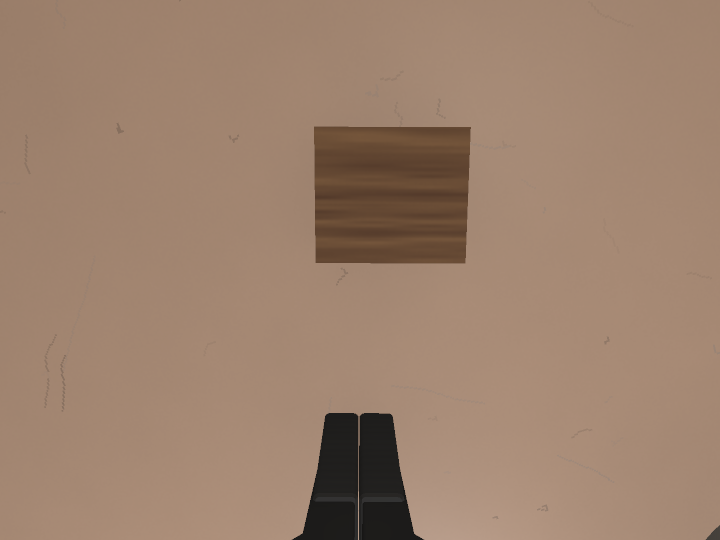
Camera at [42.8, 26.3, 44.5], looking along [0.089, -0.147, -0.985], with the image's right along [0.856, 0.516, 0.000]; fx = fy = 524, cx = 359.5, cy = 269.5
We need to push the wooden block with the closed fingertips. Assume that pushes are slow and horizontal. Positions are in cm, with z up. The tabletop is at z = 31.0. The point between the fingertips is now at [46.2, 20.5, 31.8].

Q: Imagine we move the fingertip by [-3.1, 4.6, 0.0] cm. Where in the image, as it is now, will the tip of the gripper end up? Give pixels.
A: [347, 229]

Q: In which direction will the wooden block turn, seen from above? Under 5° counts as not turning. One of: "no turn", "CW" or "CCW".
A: CW
